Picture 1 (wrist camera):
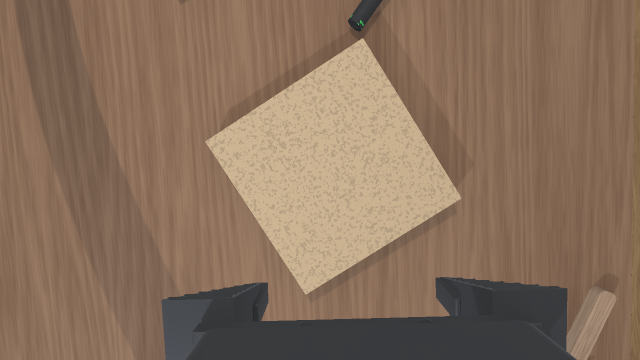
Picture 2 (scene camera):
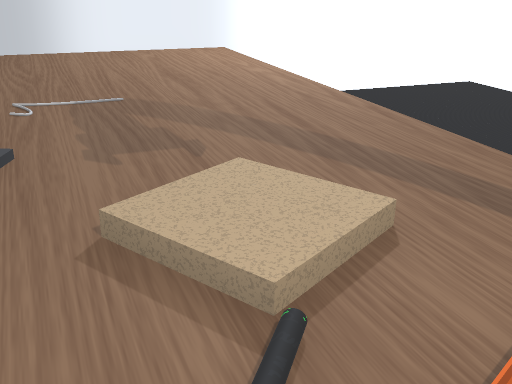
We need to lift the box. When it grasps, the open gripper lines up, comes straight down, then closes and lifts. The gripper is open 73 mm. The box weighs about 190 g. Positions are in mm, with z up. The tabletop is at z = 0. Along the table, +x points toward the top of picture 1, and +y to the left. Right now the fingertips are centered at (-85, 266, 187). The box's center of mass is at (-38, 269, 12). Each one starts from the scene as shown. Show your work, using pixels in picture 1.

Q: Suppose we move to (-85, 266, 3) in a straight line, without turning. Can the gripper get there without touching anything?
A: Path of the gripper's tip: (351, 289) to (335, 214)
Height above the table: 187 mm to 3 mm
After 164 mm, a finger hits the box at (376, 213).
Answer: No.

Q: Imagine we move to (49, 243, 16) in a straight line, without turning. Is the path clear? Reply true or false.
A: Path of the gripper's tip: (351, 289) to (360, 78)
Height above the table: 187 mm to 16 mm
After 209 mm, a finger hits the box at (319, 89).
Answer: false
